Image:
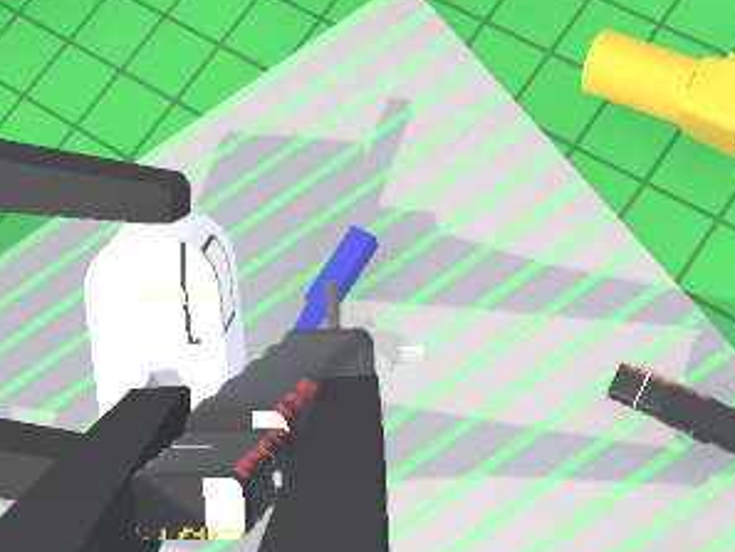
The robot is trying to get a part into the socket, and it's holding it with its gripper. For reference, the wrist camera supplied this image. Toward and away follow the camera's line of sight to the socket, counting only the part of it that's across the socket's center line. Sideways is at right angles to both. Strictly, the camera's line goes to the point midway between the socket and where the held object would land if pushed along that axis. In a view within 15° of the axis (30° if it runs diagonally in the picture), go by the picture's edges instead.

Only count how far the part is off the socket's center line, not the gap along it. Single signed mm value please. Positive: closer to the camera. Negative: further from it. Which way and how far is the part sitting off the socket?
17.2
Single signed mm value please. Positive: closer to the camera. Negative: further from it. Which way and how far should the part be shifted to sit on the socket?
-17.2
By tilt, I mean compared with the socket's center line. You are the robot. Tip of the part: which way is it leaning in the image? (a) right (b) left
a
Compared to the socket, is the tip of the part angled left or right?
Right.
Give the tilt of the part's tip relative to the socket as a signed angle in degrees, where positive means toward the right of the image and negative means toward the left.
+10°
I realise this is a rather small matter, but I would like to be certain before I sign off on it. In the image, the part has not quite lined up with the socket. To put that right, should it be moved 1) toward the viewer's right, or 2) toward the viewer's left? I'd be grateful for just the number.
2
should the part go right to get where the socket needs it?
no
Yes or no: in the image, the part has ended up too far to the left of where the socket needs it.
No
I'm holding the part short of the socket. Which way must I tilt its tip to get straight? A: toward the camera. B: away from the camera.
A
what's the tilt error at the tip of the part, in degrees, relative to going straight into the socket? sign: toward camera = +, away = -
-3°
